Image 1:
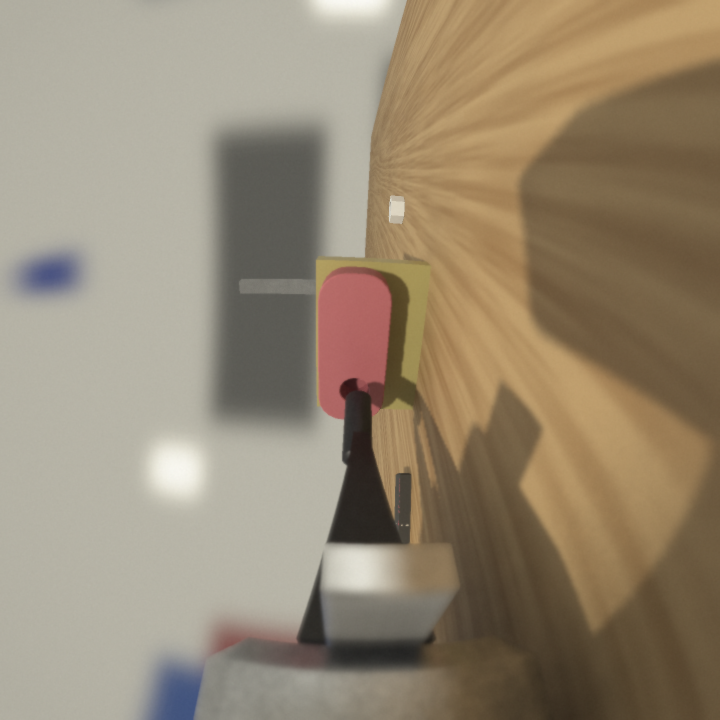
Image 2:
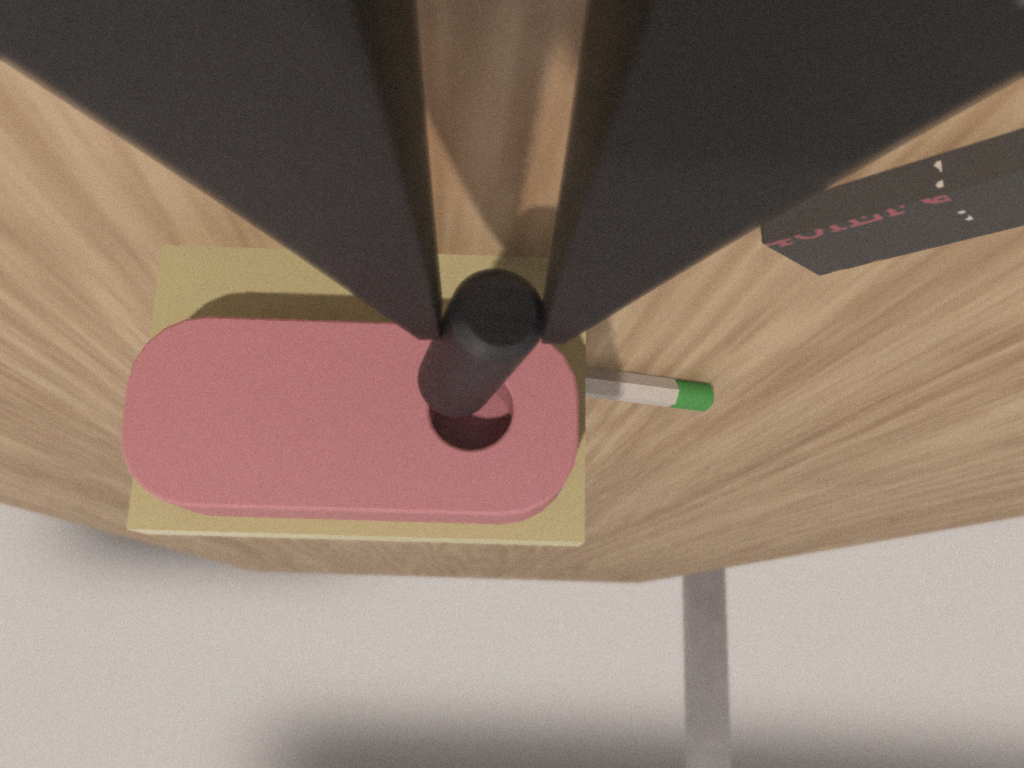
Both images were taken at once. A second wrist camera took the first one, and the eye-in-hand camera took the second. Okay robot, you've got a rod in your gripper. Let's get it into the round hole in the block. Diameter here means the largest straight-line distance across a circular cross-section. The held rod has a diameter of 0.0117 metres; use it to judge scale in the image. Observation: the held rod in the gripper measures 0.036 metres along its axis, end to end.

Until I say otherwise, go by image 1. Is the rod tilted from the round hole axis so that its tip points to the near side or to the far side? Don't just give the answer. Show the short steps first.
If it were straight, the rod would be seen about 33° from end-on
It's seen about 43° from end-on
Its tail end leans 43 - 33 = 10° to the far side, so its tip points to the near side
Answer: Near side
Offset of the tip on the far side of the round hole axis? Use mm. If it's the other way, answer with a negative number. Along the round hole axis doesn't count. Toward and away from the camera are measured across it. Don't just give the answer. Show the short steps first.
Image 1: tip at [358, 397], round hole at [354, 391]
Image 2: tip at [454, 381], round hole at [471, 407]
Let g be the gap along the axis, d the offset away from image 1's camera, and s the offset to the right in image 1
s ≈ 1.9 mm
In image 1 it looks 2.9 mm out along the axis: 0.53 g + 0.85 d - 0.01 s = 2.9
In image 2 it looks -2.4 mm across the axis (right is positive): 1.0 d + 0.06 s = -2.4
Solving: g = 9.5 mm, d = -2.5 mm
Answer: -2.5
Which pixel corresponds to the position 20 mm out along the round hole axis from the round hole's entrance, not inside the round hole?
[353, 415]
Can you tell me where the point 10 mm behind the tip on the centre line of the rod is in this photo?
[358, 413]
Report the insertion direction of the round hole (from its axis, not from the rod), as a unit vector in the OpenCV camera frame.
[0.00, -0.45, 0.89]
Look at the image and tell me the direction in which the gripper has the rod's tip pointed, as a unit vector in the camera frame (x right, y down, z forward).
[0.01, -0.60, 0.80]
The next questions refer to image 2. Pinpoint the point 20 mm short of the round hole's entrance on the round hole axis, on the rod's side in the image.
[469, 377]
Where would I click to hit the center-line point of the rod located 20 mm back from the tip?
[476, 347]
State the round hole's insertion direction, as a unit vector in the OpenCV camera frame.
[-0.02, 0.24, 0.97]
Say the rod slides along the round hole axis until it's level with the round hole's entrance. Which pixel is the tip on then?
[456, 396]
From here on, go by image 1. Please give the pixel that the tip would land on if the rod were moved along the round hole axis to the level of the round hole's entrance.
[358, 386]
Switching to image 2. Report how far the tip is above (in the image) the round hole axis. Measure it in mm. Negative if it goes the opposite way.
1.9
